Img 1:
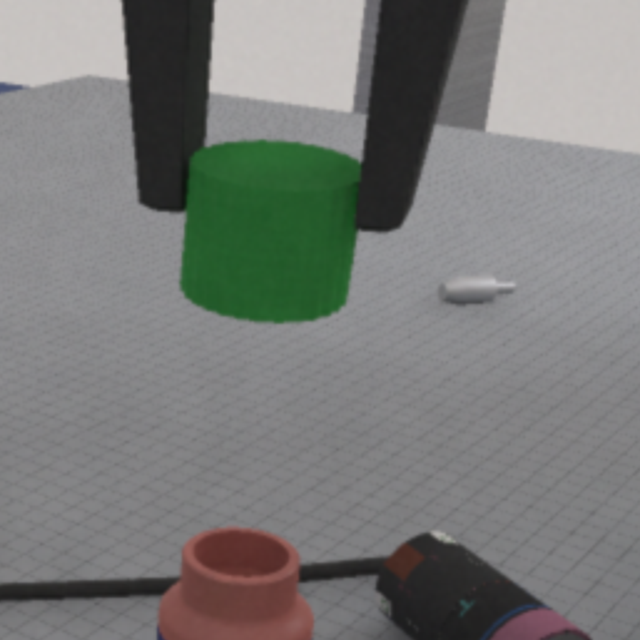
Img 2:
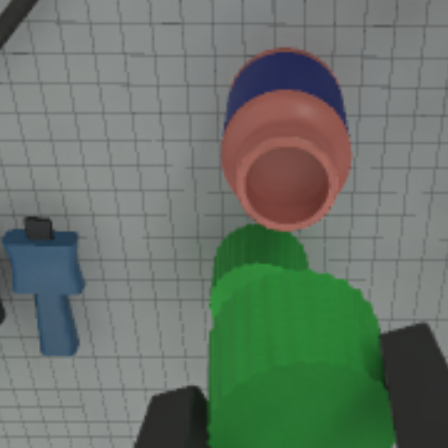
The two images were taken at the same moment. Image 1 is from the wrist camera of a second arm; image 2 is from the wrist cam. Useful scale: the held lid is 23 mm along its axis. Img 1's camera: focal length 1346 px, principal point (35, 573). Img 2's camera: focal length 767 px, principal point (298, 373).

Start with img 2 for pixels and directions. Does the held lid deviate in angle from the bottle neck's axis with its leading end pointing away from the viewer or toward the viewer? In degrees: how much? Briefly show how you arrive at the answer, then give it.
If it were straight, the held lid would be seen about 38° from end-on
It's seen about 40° from end-on
Its rear end leans 40 - 38 = 2° away from the viewer, so its leading end points toward the viewer
Final answer: toward, 2°
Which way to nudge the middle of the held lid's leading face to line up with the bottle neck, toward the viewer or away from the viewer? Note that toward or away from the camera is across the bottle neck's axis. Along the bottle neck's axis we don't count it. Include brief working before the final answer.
Img 2: leading end at (294, 339), bottle neck at (287, 186)
Img 1: leading end at (262, 291), bottle neck at (241, 553)
Let g be the gap along the axis, d the offset away from img 2's camera, and s the offset to the right in img 2
s ≈ 0.8 mm
In img 2 it looks 27.0 mm out along the axis: 0.45 g + 0.89 d = 27.0
In img 1 it looks 48.8 mm out along the axis: 0.88 g - 0.42 d - 0.23 s = 48.8
Solving: g = 56.5 mm, d = 1.8 mm
Final answer: toward
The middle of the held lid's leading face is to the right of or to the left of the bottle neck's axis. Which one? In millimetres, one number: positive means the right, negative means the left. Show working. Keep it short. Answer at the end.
Leading end at (294, 339), bottle neck at (287, 186)
Gap along the axis ≈ 56.6 mm
Pushed straight on, it lands at (290, 193)
Its miss has a component of 3.2 px to the right
Scale that way ≈ 4.22 px/mm
Offset = 3.2 / 4.22 = 0.8 mm
Final answer: 0.8
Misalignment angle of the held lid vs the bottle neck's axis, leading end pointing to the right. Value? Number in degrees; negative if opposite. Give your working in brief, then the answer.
Leading end at (294, 339)
20 mm back along its center line: (303, 418)
If it were straight, that would be at (296, 415)
The difference has a component of 6.8 px to the right
At about 6.18 px/mm, that's 6.8 / 6.18 = 1.1 mm
Its rear end leans asin(1.1 / 20) = 3° that way, so its leading end points to the left
Final answer: -3
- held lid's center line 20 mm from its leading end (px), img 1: (275, 183)
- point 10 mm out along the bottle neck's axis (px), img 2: (287, 207)
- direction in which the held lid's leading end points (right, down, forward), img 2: [-0.08, -0.67, 0.74]
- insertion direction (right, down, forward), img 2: [-0.02, -0.65, 0.76]
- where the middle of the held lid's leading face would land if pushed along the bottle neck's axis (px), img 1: (239, 557)
